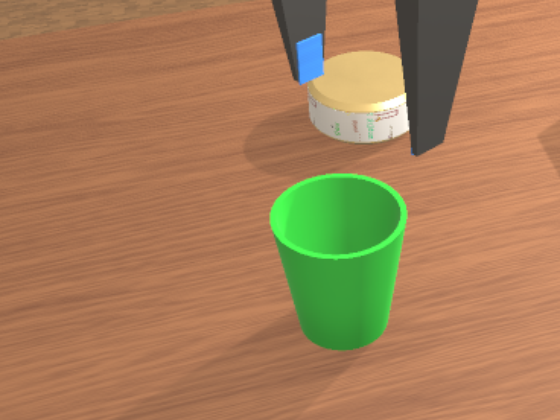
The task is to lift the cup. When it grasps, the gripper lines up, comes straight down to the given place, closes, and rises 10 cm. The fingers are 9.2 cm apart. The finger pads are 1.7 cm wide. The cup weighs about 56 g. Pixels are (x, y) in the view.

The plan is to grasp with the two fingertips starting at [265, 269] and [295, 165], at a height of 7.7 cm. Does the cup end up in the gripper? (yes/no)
no
